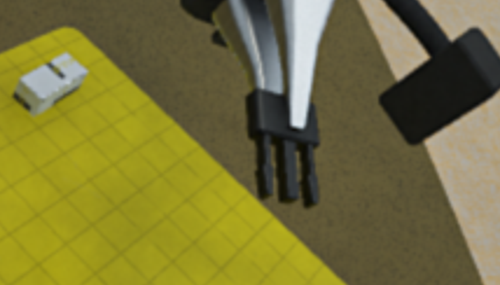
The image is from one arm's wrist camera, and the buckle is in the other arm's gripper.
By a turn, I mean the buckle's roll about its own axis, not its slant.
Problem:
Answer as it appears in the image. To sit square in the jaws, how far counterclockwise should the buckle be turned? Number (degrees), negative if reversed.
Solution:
1
